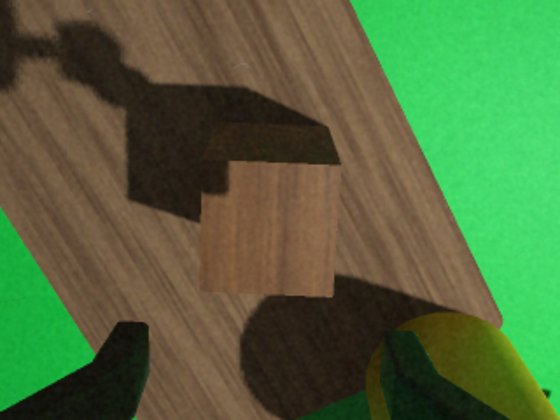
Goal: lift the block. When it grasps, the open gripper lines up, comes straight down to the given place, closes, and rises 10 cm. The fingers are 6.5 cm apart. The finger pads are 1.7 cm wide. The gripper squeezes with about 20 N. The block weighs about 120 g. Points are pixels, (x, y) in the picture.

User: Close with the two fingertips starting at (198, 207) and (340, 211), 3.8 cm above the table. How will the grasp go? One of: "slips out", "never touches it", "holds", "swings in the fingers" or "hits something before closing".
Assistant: holds
